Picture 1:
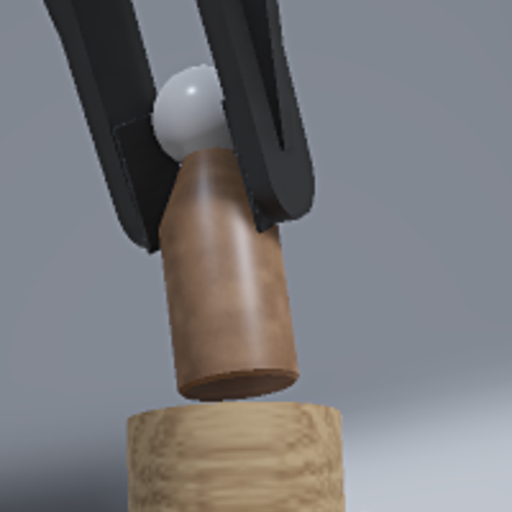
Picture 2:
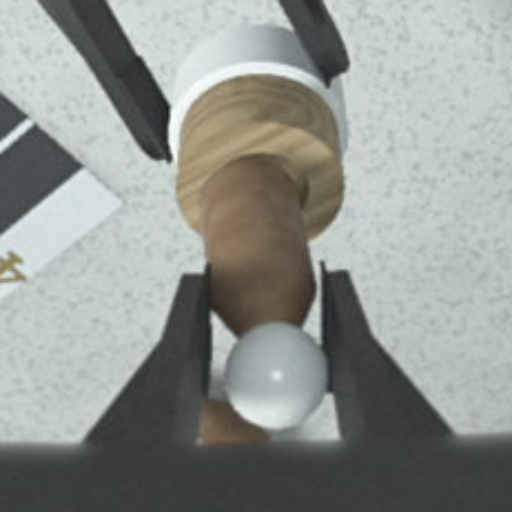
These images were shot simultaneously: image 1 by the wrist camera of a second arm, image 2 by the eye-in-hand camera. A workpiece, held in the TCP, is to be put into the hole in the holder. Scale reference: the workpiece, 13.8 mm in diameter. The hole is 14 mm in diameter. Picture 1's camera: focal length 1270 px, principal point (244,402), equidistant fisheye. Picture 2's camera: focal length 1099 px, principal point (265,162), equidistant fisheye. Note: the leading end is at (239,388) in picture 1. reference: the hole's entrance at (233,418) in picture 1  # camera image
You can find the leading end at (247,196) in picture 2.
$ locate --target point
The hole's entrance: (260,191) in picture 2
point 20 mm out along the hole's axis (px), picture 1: (227,248)
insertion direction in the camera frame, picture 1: [0.04, 0.99, -0.15]
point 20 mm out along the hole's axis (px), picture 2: (262,290)
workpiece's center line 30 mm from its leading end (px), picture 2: (273,355)
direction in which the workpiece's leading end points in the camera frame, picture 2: [-0.11, -0.61, 0.79]
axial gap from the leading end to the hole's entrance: 3.0 mm
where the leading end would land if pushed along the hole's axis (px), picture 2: (247,183)
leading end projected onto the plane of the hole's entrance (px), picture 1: (240,415)

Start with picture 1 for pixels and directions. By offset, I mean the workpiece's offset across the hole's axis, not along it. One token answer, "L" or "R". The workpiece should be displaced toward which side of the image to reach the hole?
L

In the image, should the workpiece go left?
Yes

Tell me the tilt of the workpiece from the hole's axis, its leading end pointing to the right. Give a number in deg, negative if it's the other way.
5.0

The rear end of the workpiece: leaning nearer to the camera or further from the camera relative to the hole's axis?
further

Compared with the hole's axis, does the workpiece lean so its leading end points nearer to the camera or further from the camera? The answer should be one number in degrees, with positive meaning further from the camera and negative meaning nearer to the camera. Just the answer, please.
-2.4

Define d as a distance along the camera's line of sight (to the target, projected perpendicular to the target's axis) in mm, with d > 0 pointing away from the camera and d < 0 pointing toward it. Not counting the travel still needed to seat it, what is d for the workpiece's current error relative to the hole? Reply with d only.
-2.3

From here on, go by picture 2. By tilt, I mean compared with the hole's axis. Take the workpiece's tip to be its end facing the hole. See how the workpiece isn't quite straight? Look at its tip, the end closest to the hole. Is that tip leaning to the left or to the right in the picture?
Left

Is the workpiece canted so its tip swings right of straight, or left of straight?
Left
